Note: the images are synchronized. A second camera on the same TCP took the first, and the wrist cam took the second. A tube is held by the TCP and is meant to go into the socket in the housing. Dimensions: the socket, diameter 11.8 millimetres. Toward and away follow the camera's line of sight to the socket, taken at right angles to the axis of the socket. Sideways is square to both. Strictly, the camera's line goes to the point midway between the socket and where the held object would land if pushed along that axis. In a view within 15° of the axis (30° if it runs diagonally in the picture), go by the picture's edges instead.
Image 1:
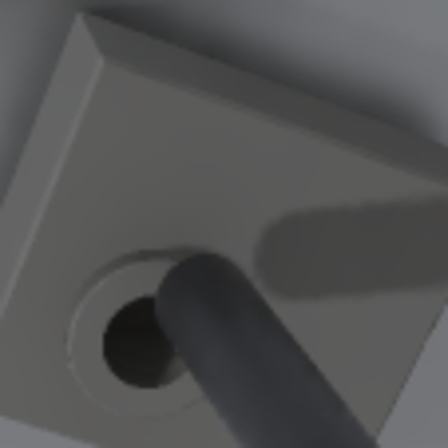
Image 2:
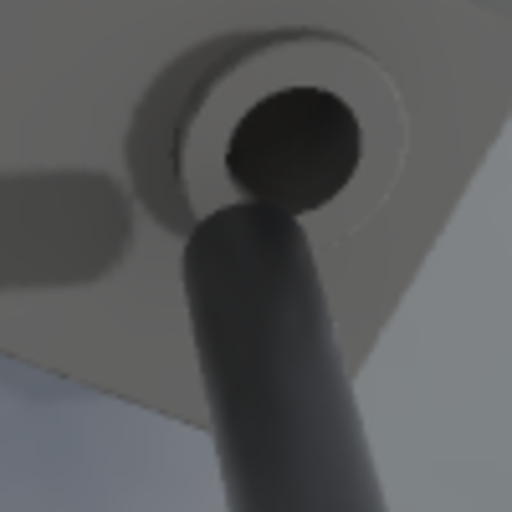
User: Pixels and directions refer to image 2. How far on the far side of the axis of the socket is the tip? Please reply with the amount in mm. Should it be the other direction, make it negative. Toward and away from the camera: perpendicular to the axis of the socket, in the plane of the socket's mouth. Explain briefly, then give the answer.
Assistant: Image 2: tip at (245,261), socket at (293,152)
Image 1: tip at (201,300), socket at (151,342)
Let g be the gap along the axis, d the offset away from image 2's camera, and s the offset to the right in image 2
s ≈ -7.7 mm
In image 2 it looks 6.1 mm out along the axis: 0.38 g + 0.92 d + 0.03 s = 6.1
In image 1 it looks -2.0 mm out along the axis: 0.4 g - 0.9 d + 0.15 s = -2.0
Solving: g = 6.9 mm, d = 4.0 mm
So: 4.0
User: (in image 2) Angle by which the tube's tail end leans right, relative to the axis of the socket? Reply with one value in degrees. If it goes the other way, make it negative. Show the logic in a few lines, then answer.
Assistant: Tip at (245,261)
30 mm back along its center line: (278,398)
If it were straight, that would be at (311,398)
The difference has a component of 28.5 px left
At about 13.28 px/mm, that's 28.5 / 13.28 = 2.1 mm
Its tail end leans asin(2.1 / 30) = 4° that way, so its tip points right
So: -4
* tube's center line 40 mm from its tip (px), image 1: (304,443)
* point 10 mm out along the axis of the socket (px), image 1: (164,375)
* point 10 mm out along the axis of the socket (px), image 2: (315,190)
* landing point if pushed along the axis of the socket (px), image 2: (232,234)
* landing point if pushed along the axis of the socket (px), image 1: (191,279)
